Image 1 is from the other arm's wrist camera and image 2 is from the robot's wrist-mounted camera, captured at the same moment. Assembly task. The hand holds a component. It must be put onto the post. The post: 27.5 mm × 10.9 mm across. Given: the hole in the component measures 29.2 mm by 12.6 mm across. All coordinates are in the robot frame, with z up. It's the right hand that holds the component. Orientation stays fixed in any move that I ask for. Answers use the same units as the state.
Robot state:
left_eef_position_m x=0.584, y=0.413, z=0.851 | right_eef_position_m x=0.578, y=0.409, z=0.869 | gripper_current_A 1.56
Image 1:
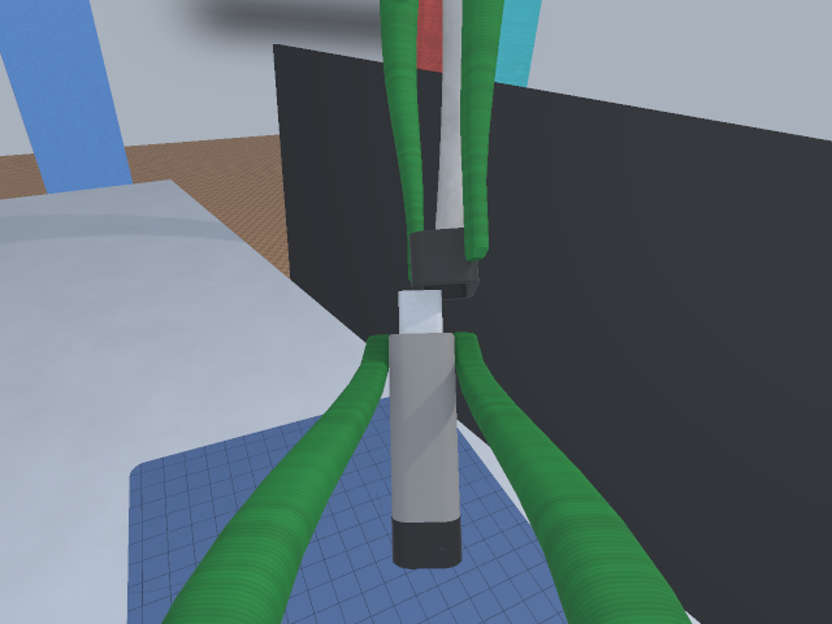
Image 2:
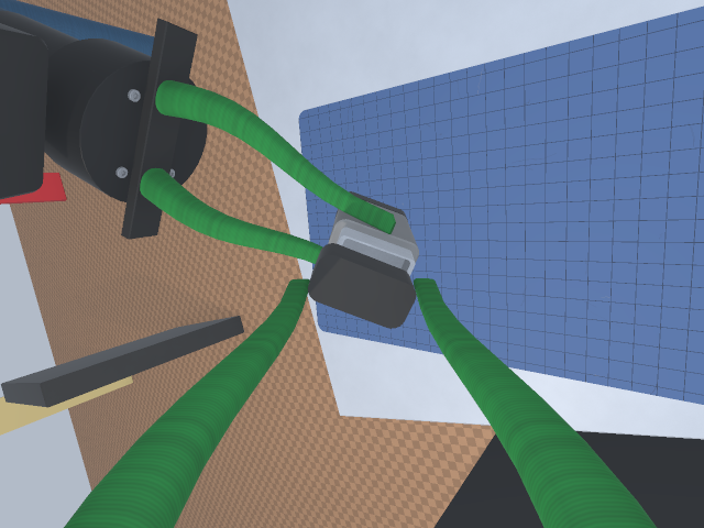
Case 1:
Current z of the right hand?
0.869 m
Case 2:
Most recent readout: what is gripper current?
1.56 A
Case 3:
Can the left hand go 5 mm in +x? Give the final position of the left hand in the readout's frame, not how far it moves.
x=0.589, y=0.413, z=0.851
